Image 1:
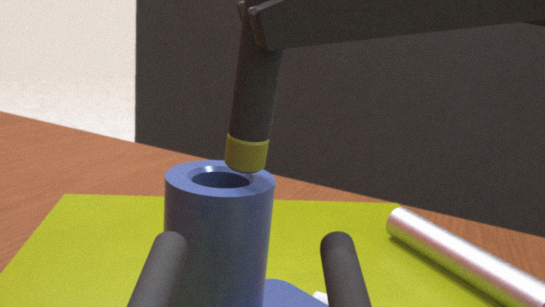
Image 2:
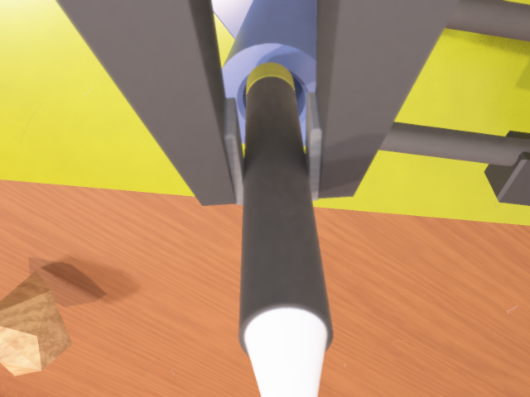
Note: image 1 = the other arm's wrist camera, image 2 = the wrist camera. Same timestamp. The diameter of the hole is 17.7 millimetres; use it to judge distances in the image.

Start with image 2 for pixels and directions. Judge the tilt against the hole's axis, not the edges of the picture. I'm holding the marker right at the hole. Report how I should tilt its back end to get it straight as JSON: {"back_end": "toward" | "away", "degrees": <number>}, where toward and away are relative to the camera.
{"back_end": "away", "degrees": 4}
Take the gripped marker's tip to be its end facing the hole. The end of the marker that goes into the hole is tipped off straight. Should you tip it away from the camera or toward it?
toward
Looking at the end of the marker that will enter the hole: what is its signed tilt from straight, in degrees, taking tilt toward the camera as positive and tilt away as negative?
-4°
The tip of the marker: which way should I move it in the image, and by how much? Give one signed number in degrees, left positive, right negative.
-7°
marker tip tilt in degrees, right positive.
-7
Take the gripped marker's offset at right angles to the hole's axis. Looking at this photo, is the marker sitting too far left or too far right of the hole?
It's sitting too far left.
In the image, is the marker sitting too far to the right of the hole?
No
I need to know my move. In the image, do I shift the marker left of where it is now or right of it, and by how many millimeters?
Right of it, 2 mm
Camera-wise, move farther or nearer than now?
Farther
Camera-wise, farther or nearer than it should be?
Nearer
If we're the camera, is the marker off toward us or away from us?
toward us
